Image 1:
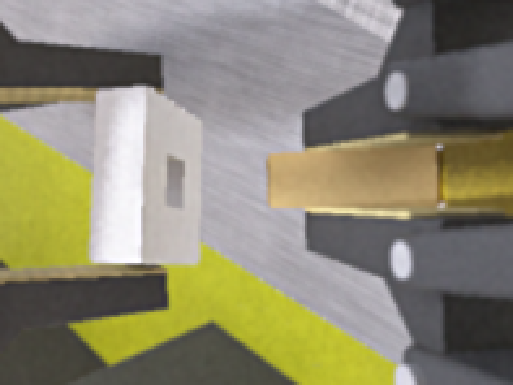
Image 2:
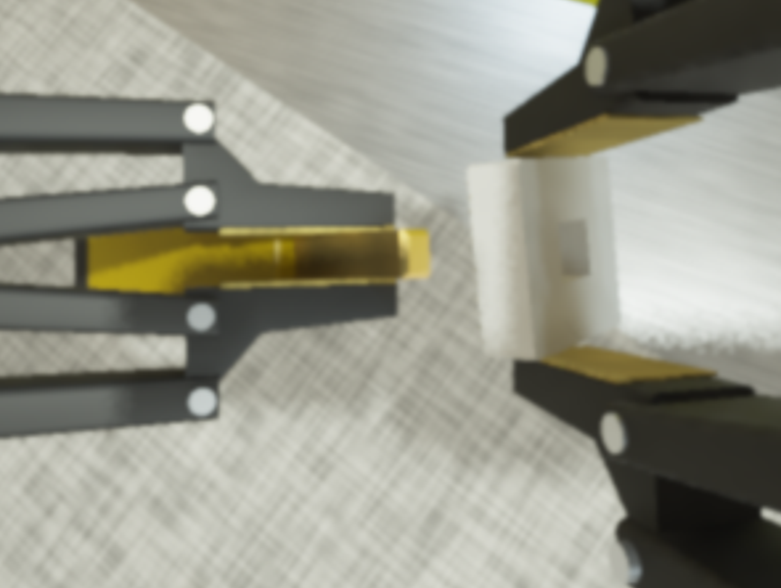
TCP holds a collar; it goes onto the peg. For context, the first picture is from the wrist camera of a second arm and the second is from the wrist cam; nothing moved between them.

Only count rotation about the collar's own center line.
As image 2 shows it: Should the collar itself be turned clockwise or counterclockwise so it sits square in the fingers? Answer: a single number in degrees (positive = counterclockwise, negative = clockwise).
-6
